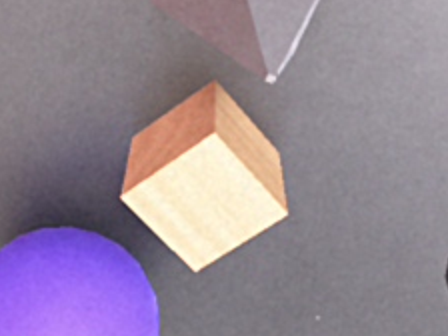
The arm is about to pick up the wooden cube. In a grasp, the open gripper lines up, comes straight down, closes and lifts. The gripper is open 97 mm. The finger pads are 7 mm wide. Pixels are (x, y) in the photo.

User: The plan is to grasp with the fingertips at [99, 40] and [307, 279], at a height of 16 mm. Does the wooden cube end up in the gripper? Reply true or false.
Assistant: true
